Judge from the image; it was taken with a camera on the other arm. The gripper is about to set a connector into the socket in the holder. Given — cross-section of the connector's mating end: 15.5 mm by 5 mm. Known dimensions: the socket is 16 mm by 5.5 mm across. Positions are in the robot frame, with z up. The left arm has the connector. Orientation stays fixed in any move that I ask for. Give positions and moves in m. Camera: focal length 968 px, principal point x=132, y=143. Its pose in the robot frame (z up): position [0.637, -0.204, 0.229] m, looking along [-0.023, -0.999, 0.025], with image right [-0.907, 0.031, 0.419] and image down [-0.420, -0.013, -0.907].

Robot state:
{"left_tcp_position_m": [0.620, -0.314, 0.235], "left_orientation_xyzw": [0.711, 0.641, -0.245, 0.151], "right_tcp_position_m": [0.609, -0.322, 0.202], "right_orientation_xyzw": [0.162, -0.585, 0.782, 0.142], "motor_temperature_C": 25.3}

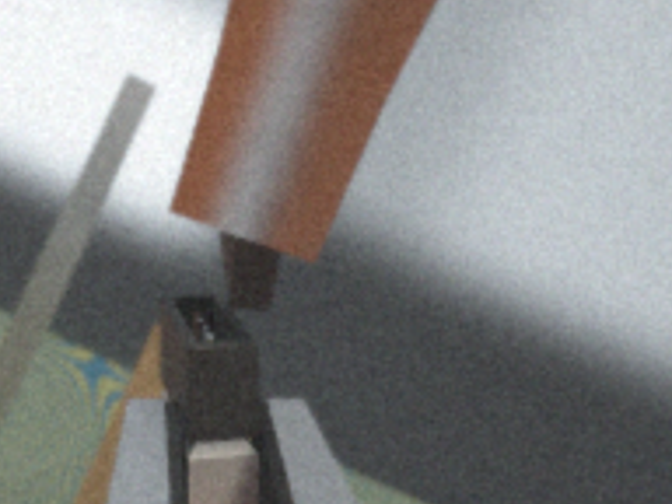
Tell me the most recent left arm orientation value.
[0.711, 0.641, -0.245, 0.151]

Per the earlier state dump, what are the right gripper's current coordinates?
[0.609, -0.322, 0.202]

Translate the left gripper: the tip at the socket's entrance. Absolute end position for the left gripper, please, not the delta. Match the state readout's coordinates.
[0.622, -0.314, 0.228]

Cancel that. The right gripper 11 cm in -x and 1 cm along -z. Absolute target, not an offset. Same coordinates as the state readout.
[0.499, -0.322, 0.192]
